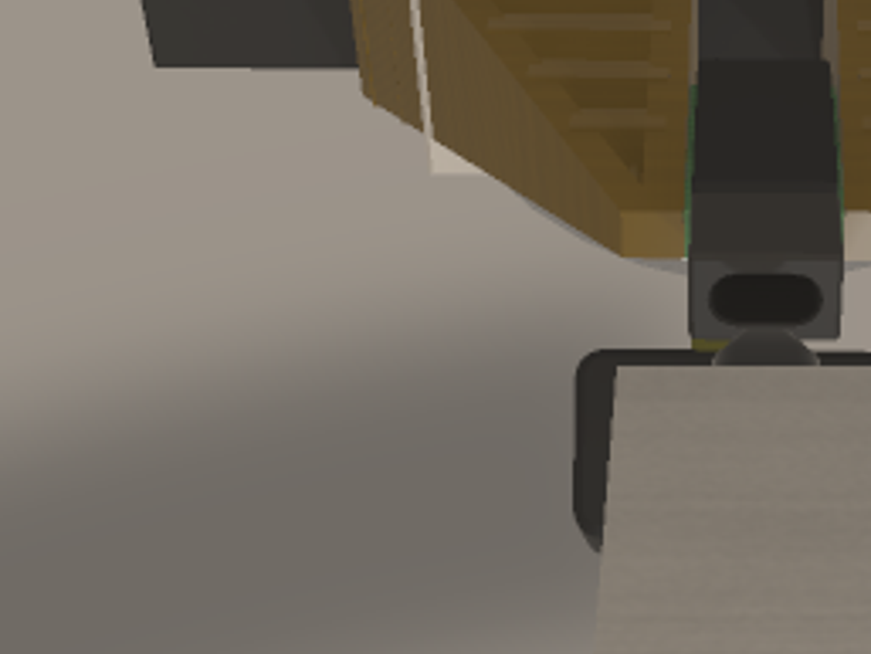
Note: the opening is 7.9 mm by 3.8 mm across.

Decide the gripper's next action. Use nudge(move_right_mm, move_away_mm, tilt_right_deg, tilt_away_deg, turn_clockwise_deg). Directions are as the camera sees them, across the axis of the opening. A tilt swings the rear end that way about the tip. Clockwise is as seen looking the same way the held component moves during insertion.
nudge(0.0, -0.1, 0, 0, 0)
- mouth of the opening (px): x=765, y=300
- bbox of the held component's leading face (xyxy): [736, 329, 793, 352]
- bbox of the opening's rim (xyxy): [711, 276, 819, 323]
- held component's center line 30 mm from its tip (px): x=771, y=610
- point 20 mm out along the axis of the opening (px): x=766, y=458
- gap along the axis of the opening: 5.4 mm
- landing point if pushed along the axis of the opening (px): x=764, y=301
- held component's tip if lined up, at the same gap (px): x=765, y=339
